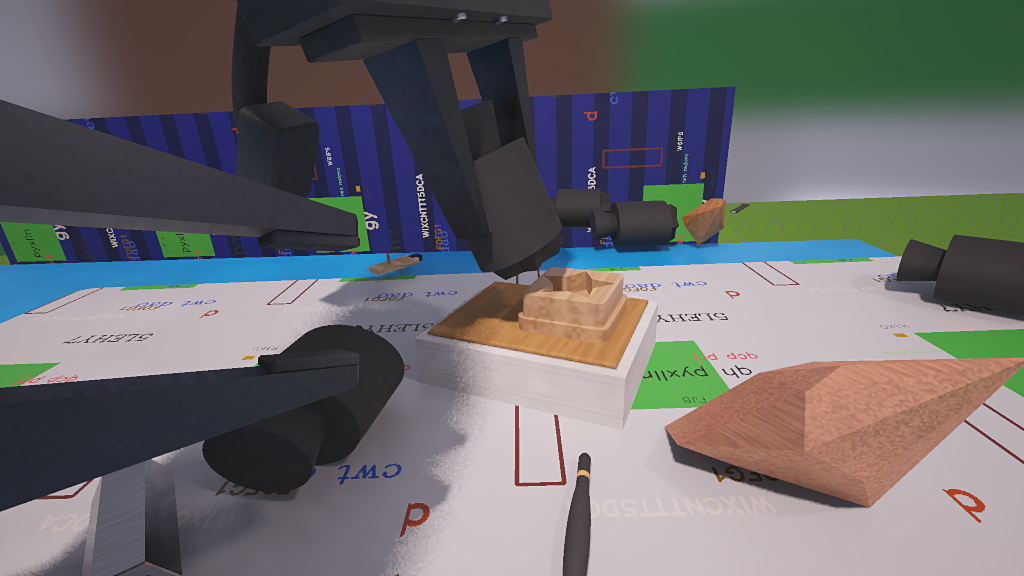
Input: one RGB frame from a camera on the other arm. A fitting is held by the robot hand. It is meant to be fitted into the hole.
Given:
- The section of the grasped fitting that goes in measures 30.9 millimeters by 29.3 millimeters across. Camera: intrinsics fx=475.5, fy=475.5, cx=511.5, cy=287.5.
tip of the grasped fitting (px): (530, 264)
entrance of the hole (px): (574, 283)
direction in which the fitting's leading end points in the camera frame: [0.42, 0.87, 0.28]
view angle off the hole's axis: 69.1°
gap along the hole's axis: 8 mm
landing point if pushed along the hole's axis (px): (530, 284)
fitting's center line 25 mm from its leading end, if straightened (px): (528, 204)
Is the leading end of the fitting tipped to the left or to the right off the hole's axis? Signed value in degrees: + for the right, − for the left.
22.3
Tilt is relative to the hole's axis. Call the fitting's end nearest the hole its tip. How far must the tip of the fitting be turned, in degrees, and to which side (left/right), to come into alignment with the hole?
22.3 degrees, left
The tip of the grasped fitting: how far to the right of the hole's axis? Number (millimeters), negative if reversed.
-18
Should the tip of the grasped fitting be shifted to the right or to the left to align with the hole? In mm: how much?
18 mm right
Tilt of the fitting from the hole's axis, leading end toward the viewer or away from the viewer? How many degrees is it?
1.7° toward
